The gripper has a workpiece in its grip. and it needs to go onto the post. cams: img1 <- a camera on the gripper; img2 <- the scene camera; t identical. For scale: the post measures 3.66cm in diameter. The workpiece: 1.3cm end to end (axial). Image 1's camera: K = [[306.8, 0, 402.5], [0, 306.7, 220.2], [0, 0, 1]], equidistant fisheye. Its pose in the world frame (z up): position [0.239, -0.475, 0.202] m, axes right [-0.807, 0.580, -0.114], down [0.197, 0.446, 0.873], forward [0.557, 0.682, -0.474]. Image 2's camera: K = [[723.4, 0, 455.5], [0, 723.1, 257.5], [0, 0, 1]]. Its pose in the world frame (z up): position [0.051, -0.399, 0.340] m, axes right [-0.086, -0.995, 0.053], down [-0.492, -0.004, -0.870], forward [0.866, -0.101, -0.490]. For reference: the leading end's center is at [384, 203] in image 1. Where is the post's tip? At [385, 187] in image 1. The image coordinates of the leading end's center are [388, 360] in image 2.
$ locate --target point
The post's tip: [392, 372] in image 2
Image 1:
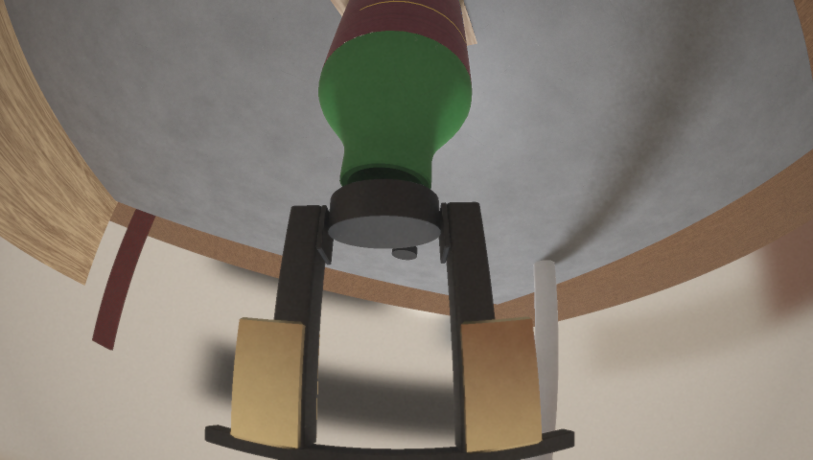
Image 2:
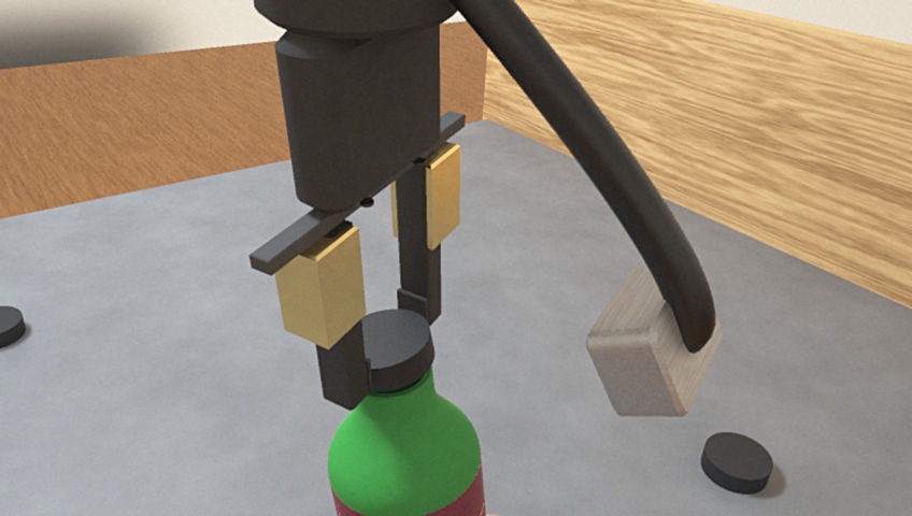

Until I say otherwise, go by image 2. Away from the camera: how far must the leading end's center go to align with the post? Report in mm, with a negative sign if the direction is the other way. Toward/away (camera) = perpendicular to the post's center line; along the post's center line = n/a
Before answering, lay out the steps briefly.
Image 2: leading end at [388, 360], post at [392, 372]
Image 1: leading end at [384, 203], post at [385, 187]
Let g be the gap along the axis, d the offset away from image 2's camera, and s the offset to the right in image 2
s ≈ -0.7 mm
In image 2 it looks 5.4 mm out along the axis: 0.8 g + 0.6 d = 5.4
In image 1 it looks 0.4 mm across the axis (right is positive): -0.69 d - 0.73 s = 0.4
Solving: g = 6.6 mm, d = 0.2 mm
Answer: -0.2
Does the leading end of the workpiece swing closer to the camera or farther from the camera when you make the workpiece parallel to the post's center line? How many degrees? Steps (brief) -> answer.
If it were straight, the workpiece would be seen about 54° from end-on
It's seen about 53° from end-on
Its rear end leans 54 - 53 = 1° closer to the camera, so its leading end points farther from the camera
Answer: 1 degree closer
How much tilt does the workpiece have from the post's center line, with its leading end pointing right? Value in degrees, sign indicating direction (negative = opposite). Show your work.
Leading end at [388, 360]
10 mm back along its center line: [384, 342]
If it were straight, that would be at [385, 341]
The difference has a component of 1.9 px left
At about 2.3 px/mm, that's 1.9 / 2.3 = 0.8 mm
Its rear end leans asin(0.8 / 10) = 5° that way, so its leading end points right
Answer: 5
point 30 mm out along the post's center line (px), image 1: [378, 261]
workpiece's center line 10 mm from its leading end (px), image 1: [384, 227]
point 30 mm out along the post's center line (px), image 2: [383, 316]
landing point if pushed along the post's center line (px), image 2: [390, 372]
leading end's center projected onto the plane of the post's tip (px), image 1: [386, 187]
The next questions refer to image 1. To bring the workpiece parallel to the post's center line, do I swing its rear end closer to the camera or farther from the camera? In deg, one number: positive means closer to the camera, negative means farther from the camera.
2
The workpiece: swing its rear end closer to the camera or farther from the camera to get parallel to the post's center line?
closer
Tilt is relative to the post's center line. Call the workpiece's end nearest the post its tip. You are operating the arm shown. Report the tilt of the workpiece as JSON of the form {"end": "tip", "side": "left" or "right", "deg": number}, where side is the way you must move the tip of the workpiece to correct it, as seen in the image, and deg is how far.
{"end": "tip", "side": "right", "deg": 5}
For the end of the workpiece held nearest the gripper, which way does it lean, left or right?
right
